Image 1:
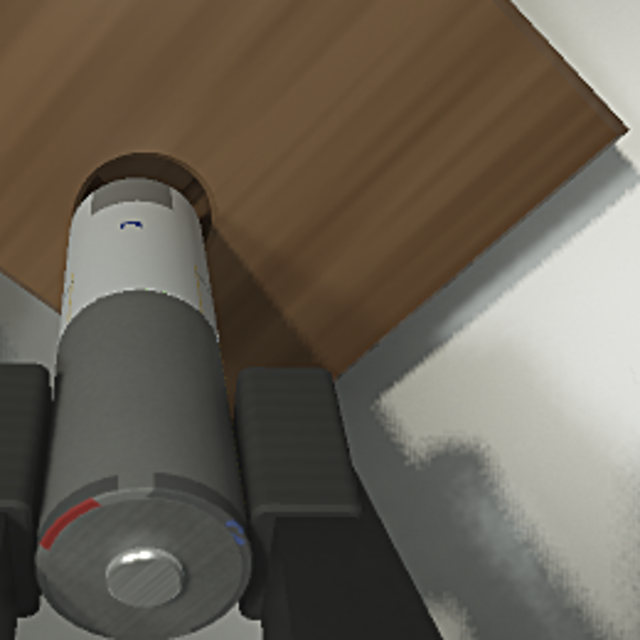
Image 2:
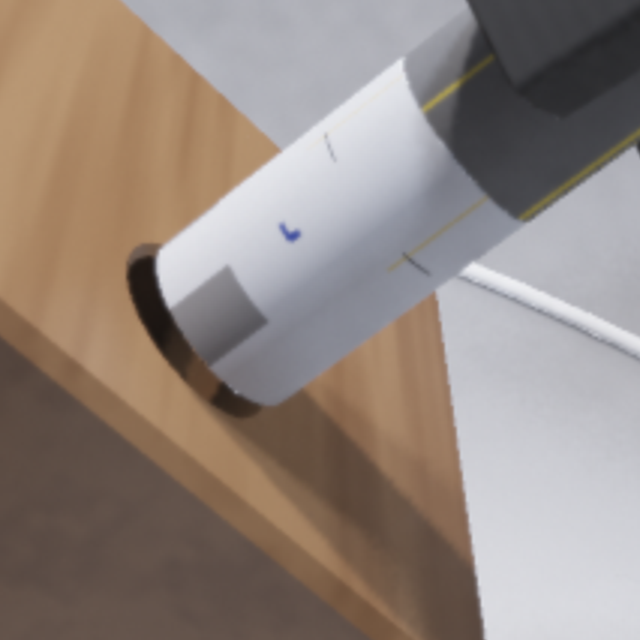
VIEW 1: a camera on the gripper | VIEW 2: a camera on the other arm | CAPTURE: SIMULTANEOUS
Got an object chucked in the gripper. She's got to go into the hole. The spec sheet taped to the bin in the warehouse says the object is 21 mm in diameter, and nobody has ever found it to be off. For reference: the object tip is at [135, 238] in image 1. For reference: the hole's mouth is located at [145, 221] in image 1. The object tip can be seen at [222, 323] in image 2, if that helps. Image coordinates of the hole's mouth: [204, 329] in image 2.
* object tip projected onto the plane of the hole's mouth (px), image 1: [136, 230]
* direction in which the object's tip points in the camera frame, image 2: [-0.75, 0.60, 0.29]
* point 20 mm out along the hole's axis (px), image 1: [144, 280]
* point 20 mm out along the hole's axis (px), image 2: [337, 220]
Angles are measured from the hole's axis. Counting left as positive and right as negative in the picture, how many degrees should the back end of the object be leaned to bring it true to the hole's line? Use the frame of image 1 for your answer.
2°
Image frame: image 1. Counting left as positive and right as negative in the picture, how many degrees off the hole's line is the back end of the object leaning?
-2°
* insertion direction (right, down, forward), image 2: [-0.72, 0.62, 0.30]
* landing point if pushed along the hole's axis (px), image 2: [202, 340]
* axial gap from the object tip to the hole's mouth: 3.1 mm
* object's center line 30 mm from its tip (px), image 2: [437, 160]
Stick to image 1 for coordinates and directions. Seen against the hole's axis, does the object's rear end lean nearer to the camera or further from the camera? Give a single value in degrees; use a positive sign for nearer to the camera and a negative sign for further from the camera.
-1
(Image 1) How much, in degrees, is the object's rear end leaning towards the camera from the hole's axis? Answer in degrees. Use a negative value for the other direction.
-1
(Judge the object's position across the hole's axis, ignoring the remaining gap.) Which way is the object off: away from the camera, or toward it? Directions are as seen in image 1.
away
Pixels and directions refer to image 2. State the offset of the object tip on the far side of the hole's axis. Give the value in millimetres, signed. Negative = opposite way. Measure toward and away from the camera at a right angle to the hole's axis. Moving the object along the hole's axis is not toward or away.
-2.0
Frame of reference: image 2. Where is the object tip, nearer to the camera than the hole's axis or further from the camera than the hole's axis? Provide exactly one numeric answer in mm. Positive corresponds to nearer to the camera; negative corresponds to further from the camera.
2.0
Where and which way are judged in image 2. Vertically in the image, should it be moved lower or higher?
Higher
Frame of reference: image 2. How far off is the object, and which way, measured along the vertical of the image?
0.7 mm toward the bottom
